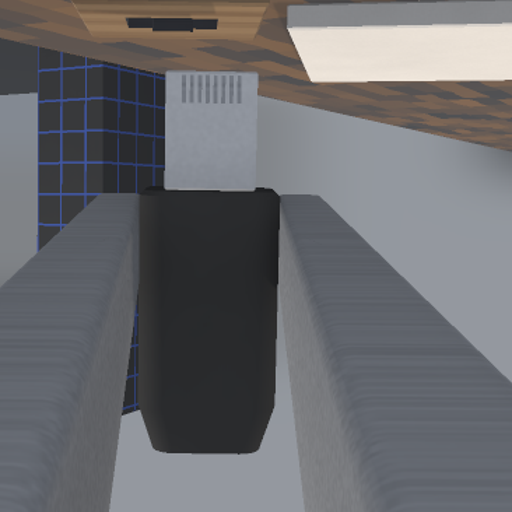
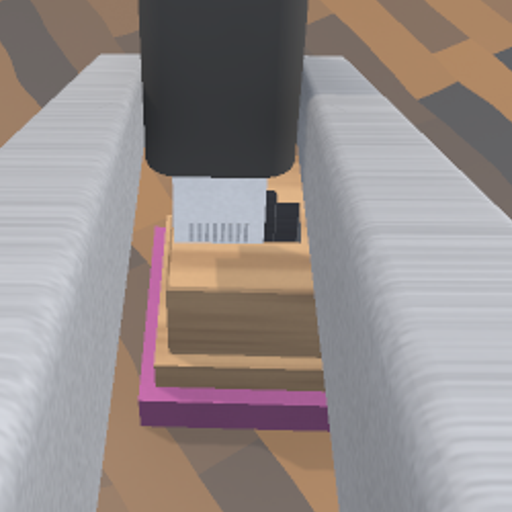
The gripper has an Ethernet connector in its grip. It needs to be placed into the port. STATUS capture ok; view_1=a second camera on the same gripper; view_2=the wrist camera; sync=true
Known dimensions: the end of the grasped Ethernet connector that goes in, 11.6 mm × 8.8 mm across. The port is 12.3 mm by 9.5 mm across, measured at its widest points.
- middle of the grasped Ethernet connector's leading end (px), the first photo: (211, 72)
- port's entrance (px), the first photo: (172, 23)
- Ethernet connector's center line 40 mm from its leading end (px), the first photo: (206, 375)
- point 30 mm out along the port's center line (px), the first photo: (170, 243)
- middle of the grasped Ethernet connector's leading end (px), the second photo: (218, 225)
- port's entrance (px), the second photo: (257, 221)
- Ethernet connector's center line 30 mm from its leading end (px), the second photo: (222, 43)
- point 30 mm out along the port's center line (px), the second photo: (265, 64)
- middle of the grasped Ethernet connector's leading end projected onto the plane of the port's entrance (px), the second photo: (218, 261)
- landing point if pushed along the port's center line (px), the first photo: (212, 13)
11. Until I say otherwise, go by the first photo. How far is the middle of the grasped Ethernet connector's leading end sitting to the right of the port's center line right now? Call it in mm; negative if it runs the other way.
5.3
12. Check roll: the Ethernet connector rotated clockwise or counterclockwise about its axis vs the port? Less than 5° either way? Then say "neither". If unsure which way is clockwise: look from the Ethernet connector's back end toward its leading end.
neither
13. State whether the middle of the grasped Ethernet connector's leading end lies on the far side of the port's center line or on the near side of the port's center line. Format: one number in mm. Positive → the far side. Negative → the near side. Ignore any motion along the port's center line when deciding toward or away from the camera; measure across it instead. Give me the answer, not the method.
-7.2
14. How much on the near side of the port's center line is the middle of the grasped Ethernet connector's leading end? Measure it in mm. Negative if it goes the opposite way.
7.2
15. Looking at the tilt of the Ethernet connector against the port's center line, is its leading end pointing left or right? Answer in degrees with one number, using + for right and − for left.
0
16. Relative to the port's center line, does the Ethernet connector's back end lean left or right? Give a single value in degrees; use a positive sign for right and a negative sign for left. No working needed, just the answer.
0
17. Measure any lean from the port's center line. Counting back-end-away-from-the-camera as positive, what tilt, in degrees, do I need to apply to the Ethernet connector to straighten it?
-4 degrees
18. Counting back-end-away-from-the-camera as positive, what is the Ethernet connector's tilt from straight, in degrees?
4 degrees
